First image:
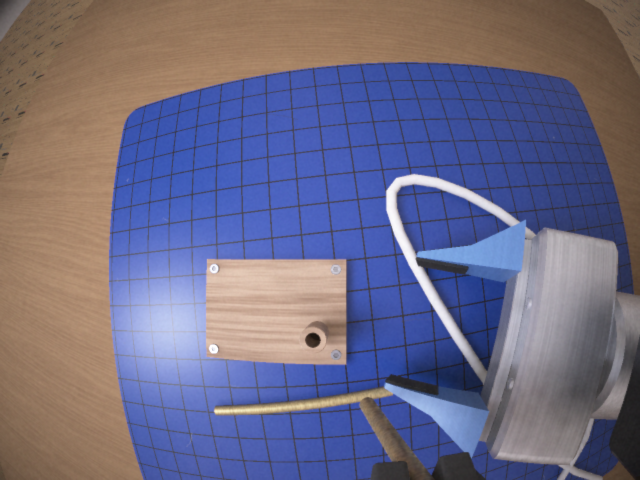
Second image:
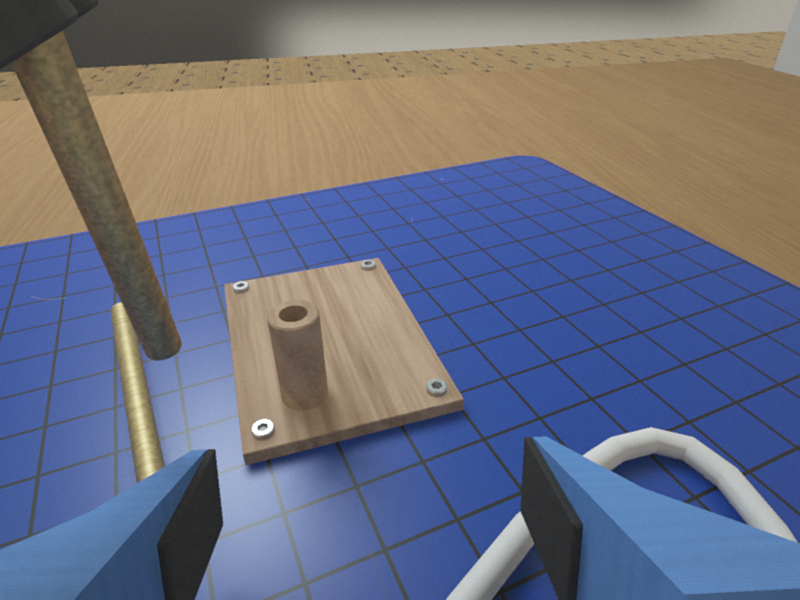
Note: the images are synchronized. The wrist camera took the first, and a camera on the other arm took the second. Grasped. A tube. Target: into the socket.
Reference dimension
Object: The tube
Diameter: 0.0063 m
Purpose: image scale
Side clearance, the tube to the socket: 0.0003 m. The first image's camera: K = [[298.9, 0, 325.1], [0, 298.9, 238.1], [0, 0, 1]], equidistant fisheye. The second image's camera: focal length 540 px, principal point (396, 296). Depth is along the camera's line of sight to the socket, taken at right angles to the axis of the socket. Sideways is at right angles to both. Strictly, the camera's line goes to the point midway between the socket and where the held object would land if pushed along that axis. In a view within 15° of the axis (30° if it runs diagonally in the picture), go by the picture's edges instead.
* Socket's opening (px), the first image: (312, 340)
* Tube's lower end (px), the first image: (367, 404)
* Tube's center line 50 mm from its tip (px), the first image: (411, 470)
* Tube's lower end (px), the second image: (163, 347)
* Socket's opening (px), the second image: (293, 313)
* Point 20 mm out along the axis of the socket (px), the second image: (281, 238)
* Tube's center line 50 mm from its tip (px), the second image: (40, 55)
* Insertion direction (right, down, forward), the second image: [0.02, 0.83, 0.56]
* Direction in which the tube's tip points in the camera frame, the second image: [-0.01, 0.74, 0.67]
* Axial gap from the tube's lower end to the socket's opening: 1.39 cm
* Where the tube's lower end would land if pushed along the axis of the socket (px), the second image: (182, 403)
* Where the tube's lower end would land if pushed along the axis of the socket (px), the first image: (364, 393)
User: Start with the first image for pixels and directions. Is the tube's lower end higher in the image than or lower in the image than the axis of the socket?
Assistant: Lower
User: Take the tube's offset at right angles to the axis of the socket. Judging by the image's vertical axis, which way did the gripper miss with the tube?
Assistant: Down
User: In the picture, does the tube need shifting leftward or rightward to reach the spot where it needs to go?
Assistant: It needs shifting leftward.
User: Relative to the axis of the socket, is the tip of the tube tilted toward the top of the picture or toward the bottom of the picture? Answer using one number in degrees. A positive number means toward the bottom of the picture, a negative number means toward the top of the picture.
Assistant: -1
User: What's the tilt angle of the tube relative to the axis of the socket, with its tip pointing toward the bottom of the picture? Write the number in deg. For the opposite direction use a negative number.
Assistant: -1
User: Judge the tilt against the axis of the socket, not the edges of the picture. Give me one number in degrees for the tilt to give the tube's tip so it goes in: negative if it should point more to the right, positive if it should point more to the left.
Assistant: -9°
